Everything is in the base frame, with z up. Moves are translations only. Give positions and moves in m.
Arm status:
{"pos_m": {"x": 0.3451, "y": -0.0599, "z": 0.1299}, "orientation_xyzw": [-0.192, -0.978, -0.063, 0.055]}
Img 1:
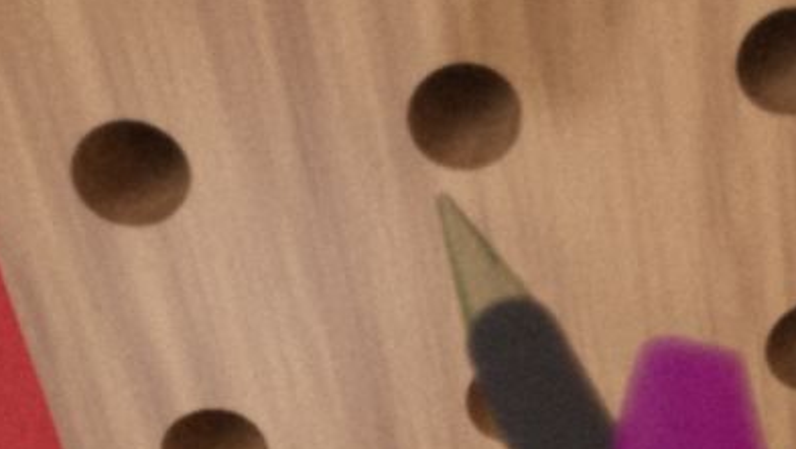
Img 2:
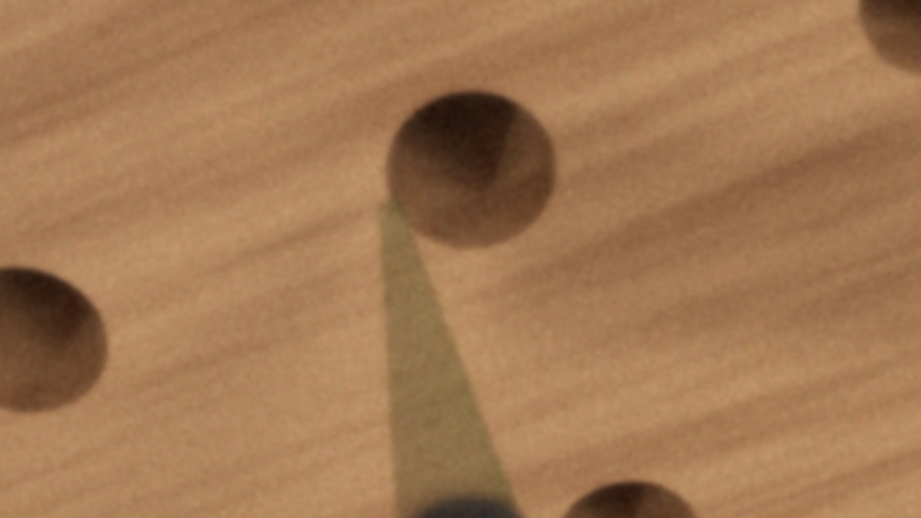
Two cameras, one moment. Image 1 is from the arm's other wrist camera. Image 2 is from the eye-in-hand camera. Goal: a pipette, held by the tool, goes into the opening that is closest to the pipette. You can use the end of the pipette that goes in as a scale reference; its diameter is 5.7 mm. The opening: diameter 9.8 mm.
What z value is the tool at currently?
0.1299 m
